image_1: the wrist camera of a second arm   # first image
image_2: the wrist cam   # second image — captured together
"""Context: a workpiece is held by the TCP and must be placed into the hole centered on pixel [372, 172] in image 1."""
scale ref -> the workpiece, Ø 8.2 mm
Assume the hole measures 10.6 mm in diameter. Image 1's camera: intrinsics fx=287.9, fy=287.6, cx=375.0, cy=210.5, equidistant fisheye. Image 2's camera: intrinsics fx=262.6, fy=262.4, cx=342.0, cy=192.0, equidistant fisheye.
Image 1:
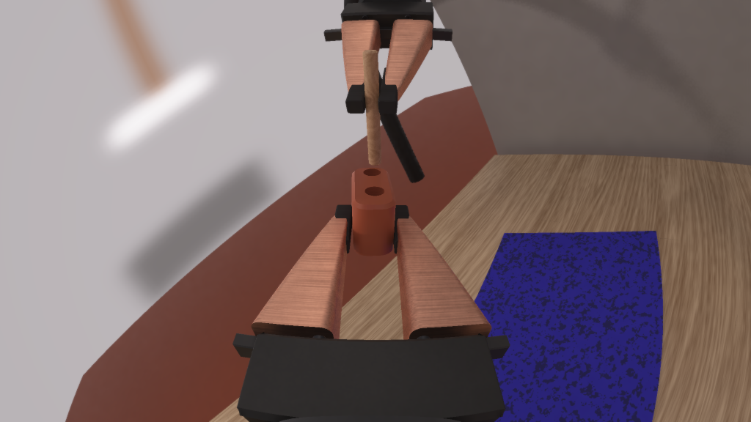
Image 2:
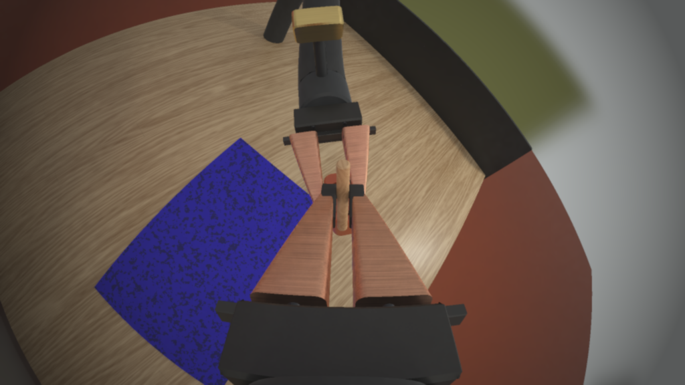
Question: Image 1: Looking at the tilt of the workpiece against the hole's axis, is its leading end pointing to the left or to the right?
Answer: right
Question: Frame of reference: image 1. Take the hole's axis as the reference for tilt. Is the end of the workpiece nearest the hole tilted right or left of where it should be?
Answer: right
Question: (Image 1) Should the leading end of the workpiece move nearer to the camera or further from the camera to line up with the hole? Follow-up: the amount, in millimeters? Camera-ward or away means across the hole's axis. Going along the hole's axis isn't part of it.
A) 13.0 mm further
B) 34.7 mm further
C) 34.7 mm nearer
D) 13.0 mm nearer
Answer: D
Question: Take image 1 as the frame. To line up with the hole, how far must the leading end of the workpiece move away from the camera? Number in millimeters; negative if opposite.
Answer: -13.0
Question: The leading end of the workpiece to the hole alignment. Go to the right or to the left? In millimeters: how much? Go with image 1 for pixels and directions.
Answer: 2.0 mm left
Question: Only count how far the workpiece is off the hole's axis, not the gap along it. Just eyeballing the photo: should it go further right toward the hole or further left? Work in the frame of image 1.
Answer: It should go further left.
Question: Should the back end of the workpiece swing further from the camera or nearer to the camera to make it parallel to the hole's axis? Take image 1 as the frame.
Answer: further
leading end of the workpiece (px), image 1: [375, 163]
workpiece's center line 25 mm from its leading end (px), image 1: [373, 128]
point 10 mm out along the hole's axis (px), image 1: [372, 156]
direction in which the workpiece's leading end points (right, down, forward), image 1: [0.04, 0.75, 0.66]
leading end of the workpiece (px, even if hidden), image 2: [342, 227]
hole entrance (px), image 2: [342, 212]
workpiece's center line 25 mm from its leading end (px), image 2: [342, 209]
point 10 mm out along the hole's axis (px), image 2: [342, 207]
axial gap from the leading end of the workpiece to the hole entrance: 0.7 mm
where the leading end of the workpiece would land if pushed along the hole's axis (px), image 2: [342, 227]
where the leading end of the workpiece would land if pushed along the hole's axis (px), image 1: [375, 164]
